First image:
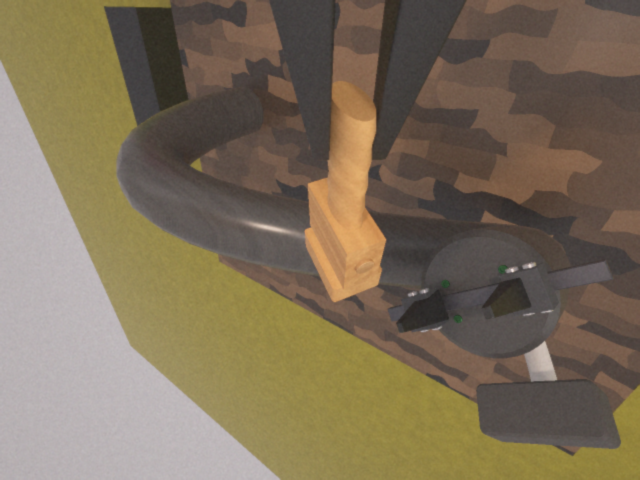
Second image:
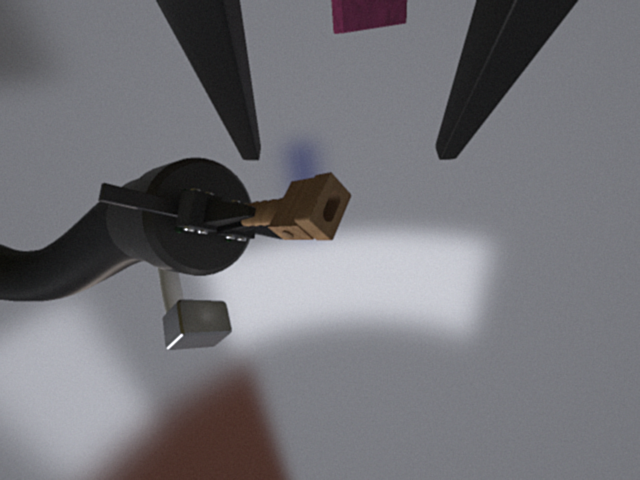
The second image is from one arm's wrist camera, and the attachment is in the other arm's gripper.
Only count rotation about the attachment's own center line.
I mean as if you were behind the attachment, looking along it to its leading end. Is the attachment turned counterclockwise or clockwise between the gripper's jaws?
Counterclockwise

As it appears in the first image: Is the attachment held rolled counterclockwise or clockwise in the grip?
Counterclockwise

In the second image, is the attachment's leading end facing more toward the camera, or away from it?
Toward
